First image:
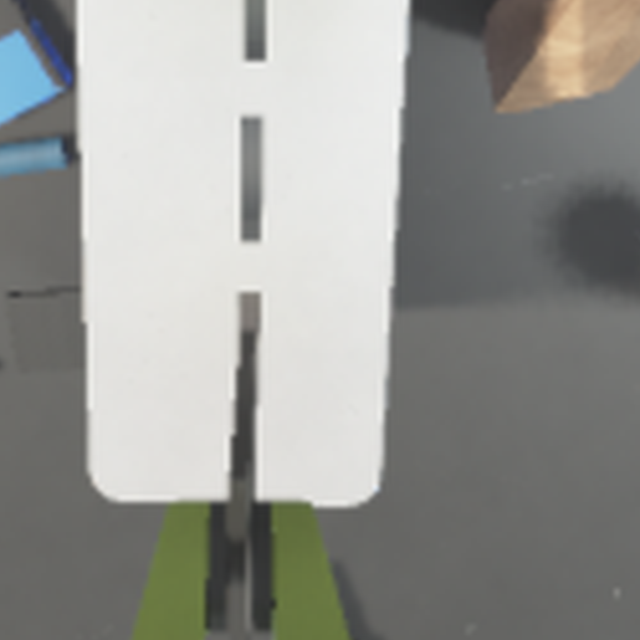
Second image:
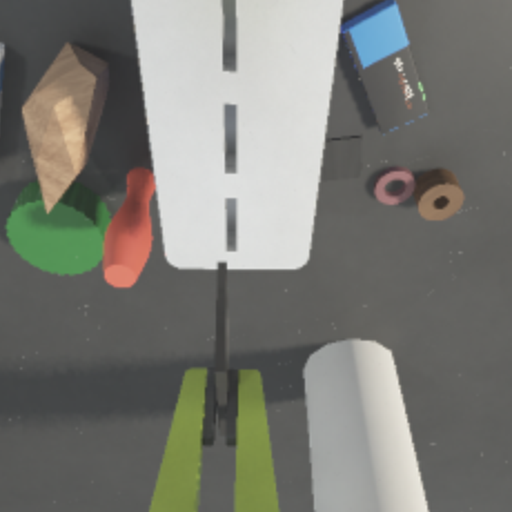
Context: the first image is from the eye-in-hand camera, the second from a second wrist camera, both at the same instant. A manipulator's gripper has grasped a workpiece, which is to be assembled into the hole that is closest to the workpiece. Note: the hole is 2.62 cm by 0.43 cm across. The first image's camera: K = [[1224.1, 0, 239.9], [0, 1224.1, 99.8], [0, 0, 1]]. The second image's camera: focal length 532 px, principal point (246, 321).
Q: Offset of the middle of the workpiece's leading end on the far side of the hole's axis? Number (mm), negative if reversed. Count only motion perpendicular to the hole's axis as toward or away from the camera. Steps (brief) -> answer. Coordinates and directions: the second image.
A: The second image: leading end at (223, 297), hole at (230, 140)
The first image: leading end at (247, 410), hole at (251, 180)
Let g be the gap along the axis, d the offset away from the second image's camera, and s the offset to the right in the second image
s ≈ -0.1 mm
In the second image it looks 36.6 mm out along the axis: 0.49 g + 0.87 d = 36.6
In the first image it looks 30.1 mm out along the axis: 0.37 g - 0.93 d - 0.04 s = 30.1
Solving: g = 77.4 mm, d = -1.5 mm
Final answer: -1.5
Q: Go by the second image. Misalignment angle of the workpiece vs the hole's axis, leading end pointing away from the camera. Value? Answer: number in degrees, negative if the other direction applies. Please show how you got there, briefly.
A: Leading end at (223, 297)
30 mm back along its center line: (222, 399)
If it were straight, that would be at (219, 399)
The difference has a component of 0.2 px away from the camera
At about 2.66 px/mm, that's 0.2 / 2.66 = 0.1 mm
Its back end leans asin(0.1 / 30) = 0° that way
Final answer: 0
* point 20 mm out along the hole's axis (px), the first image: (250, 223)
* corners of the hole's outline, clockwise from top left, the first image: (241, 115), (264, 115), (261, 243), (239, 243)
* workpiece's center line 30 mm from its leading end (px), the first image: (239, 562)
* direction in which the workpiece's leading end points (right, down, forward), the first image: [0.03, -0.31, 0.95]
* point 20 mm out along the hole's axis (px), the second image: (229, 173)
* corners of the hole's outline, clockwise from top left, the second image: (223, 103), (236, 104), (236, 174), (224, 174)
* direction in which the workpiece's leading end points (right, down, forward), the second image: [-0.02, -0.75, 0.66]
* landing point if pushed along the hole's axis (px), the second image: (230, 136)
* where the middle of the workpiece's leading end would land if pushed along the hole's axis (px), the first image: (251, 187)
